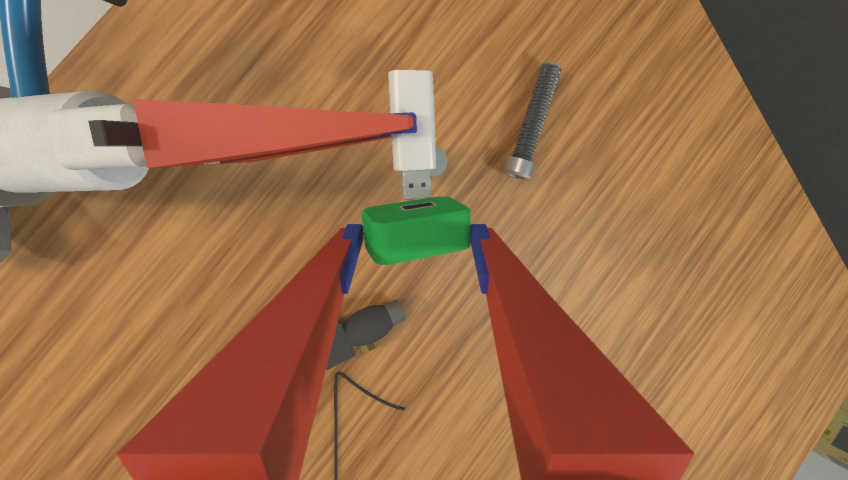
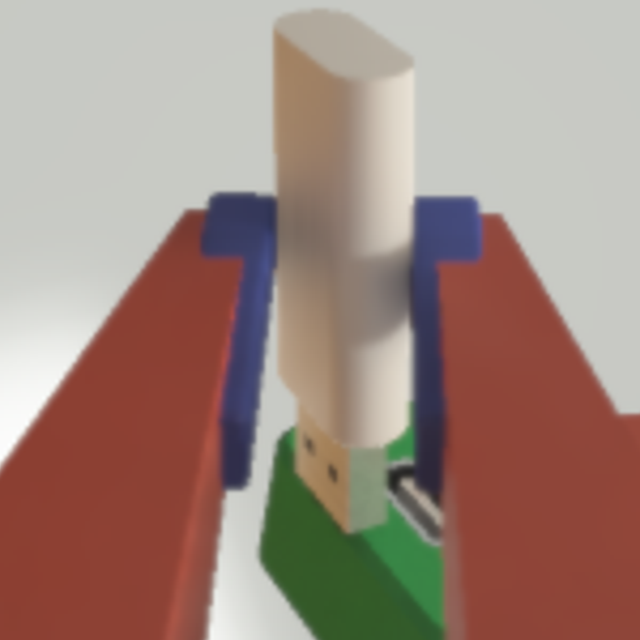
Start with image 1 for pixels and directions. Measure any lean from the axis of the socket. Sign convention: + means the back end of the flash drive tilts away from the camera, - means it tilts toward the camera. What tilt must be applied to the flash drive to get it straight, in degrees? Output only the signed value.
-9
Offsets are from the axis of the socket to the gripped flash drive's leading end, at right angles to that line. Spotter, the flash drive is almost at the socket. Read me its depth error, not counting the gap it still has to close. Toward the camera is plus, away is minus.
-9 mm
